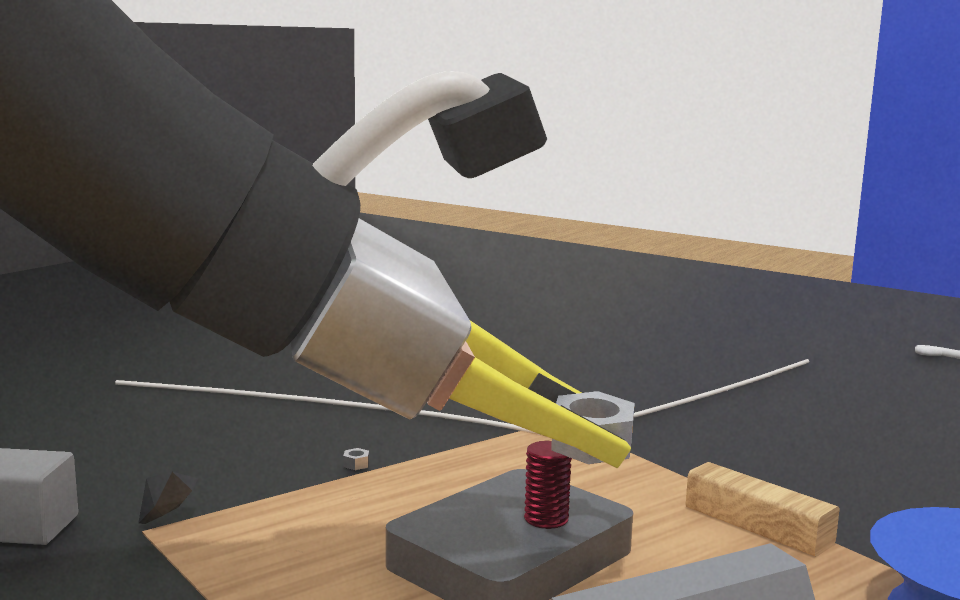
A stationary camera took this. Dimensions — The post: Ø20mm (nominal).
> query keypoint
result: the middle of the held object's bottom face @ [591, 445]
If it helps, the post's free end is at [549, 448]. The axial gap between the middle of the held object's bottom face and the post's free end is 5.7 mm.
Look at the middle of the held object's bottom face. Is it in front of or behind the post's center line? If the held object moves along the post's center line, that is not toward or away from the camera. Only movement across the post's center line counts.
in front
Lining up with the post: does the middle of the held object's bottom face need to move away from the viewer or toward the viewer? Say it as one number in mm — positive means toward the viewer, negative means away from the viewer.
-8
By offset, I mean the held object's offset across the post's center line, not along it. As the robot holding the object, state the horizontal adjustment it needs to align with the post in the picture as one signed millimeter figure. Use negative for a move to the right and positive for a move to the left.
+18 mm
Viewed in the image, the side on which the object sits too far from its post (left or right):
Right
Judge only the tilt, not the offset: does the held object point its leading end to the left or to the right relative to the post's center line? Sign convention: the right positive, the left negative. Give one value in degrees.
-0.7
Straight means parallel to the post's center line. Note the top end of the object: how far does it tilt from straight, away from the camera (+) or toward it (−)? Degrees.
-3.4°
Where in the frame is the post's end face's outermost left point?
[528, 447]
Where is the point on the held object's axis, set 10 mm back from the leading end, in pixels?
[593, 423]
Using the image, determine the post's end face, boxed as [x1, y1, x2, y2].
[528, 440, 570, 456]
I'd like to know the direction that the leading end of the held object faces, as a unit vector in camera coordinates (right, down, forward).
[-0.03, 0.95, 0.31]
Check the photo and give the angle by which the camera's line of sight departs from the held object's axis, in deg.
64.9
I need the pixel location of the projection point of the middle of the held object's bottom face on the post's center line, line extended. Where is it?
[549, 436]
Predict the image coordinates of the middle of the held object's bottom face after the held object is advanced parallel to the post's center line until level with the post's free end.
[591, 458]
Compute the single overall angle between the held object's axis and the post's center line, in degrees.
3.5
